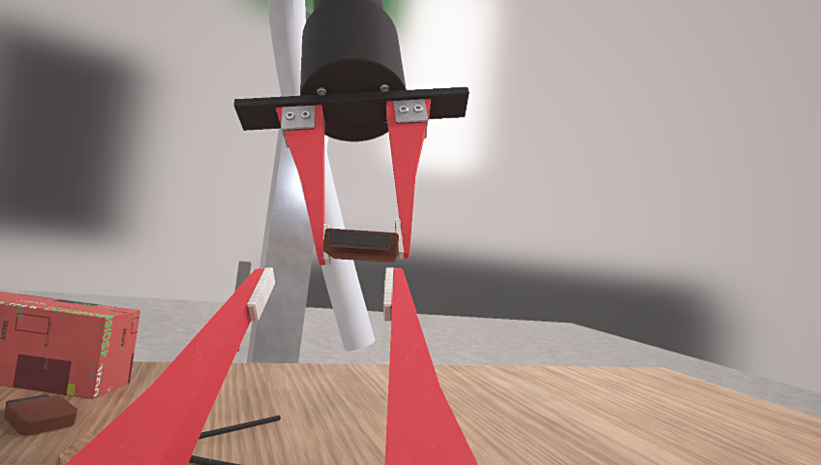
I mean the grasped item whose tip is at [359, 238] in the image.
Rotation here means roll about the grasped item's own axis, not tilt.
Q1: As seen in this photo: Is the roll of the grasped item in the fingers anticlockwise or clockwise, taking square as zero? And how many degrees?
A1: clockwise, 9°
